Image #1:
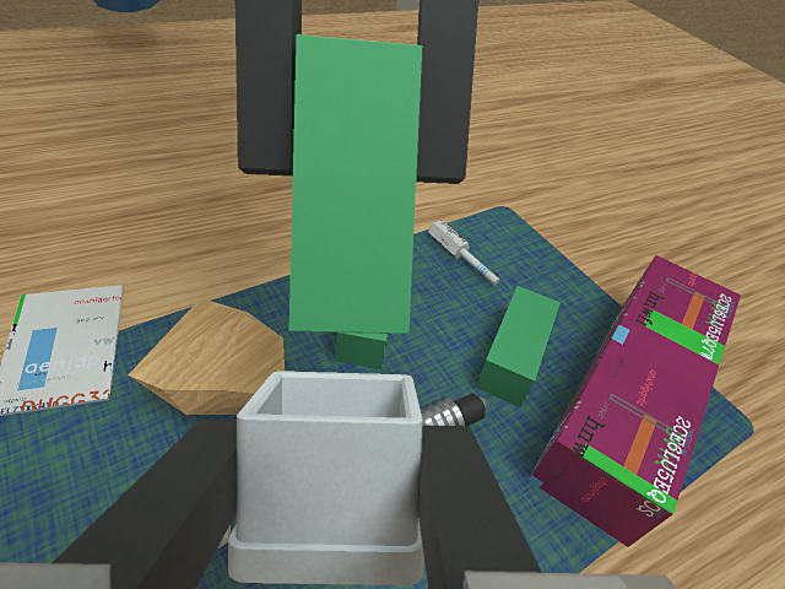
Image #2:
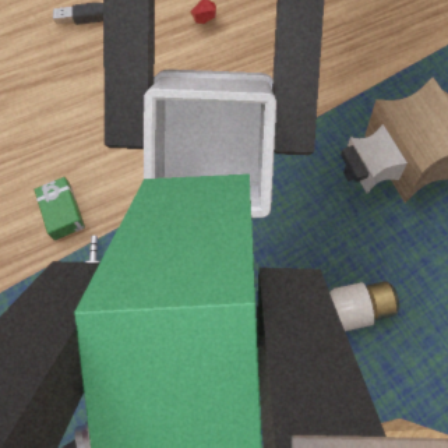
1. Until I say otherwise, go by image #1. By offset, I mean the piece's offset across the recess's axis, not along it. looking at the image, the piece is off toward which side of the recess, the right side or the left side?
the right side
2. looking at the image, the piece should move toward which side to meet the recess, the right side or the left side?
the left side
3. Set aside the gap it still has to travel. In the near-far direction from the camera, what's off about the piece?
It's too far from the camera.
